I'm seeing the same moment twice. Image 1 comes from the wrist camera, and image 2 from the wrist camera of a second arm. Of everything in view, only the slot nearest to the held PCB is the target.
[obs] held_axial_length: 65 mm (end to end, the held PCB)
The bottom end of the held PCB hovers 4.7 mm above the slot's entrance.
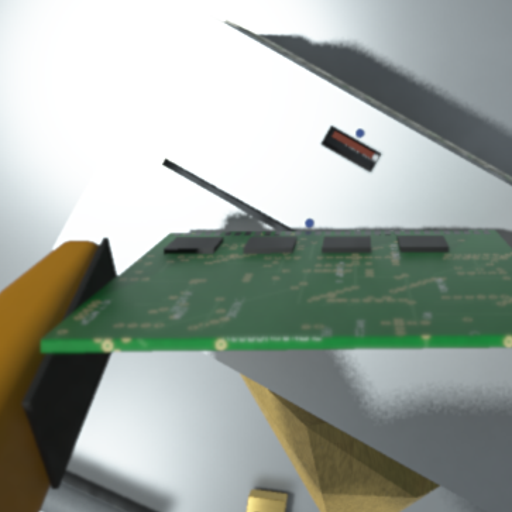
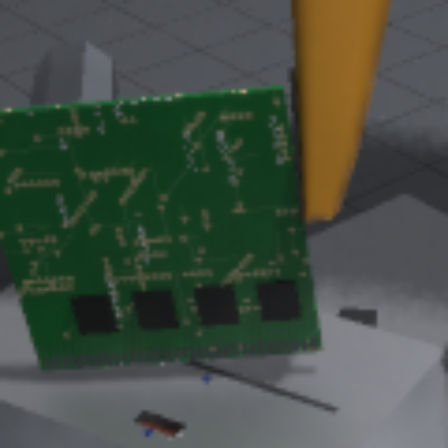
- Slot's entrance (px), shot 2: (216, 370)

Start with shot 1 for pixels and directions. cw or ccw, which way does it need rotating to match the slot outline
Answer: cw

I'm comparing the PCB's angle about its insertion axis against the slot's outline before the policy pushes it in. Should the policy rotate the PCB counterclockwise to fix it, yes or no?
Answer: No.
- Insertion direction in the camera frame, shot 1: [0.01, -0.04, 1.00]
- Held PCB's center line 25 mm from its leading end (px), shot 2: (160, 267)

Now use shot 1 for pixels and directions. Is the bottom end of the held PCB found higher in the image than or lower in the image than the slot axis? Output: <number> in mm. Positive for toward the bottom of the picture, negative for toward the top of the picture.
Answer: -1.7

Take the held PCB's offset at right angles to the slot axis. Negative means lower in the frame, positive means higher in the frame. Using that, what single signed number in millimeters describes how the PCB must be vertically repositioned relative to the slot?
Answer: -1.7 mm

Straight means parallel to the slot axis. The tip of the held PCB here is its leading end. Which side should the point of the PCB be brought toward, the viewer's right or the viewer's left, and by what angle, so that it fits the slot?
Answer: The viewer's right, 2°

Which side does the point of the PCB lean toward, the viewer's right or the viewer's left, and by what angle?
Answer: The viewer's left, 2°
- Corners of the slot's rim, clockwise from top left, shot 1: (168, 158), (437, 309), (432, 317), (164, 167)

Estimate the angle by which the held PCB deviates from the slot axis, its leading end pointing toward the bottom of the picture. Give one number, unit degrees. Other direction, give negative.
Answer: -1

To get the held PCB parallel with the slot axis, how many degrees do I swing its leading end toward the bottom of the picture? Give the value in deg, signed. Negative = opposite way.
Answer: 1
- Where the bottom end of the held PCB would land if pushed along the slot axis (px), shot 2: (184, 376)
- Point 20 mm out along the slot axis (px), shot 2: (204, 300)
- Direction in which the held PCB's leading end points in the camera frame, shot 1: [-0.03, -0.06, 1.00]
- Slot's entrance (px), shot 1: (300, 238)
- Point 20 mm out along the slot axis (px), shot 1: (288, 258)
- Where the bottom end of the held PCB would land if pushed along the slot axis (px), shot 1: (335, 230)
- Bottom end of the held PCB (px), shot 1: (333, 234)
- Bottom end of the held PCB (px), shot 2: (181, 360)

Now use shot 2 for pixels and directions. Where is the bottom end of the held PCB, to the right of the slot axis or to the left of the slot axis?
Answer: Left

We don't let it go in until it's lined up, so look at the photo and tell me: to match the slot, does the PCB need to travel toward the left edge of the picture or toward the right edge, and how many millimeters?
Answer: Toward the right edge, 7.5 mm
